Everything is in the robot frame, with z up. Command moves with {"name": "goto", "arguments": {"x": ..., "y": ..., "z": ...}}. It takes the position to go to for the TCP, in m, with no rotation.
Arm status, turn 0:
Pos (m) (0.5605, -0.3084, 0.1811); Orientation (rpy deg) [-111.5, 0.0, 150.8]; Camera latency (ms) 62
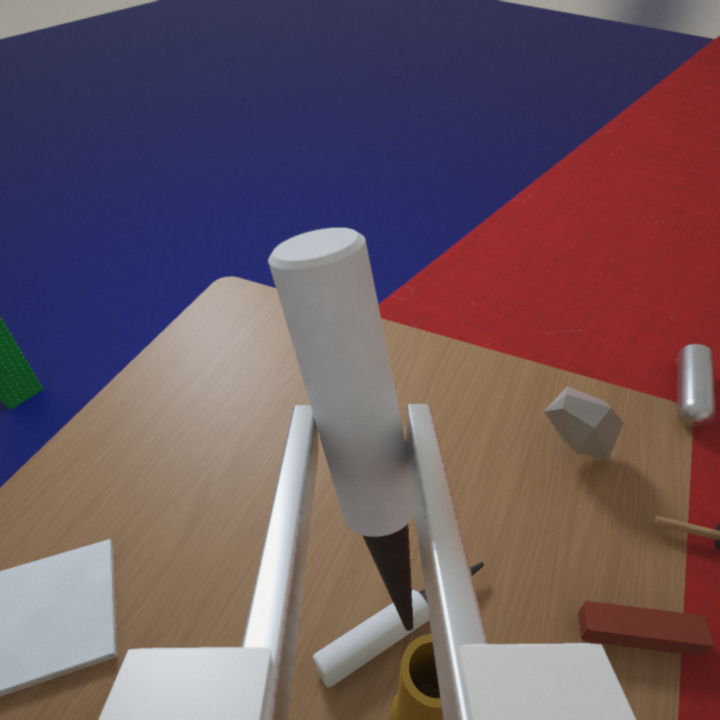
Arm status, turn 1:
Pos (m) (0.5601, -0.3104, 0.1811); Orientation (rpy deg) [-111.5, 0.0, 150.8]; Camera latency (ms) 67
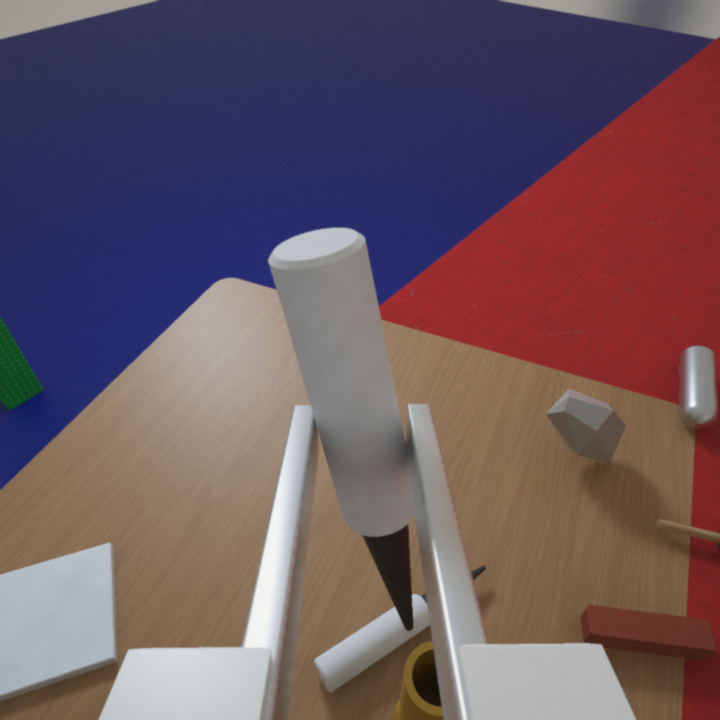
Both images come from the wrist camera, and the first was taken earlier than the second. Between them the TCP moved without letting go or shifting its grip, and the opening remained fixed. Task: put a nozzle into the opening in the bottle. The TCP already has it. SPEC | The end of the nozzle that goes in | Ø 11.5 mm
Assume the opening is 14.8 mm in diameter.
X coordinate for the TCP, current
0.5601
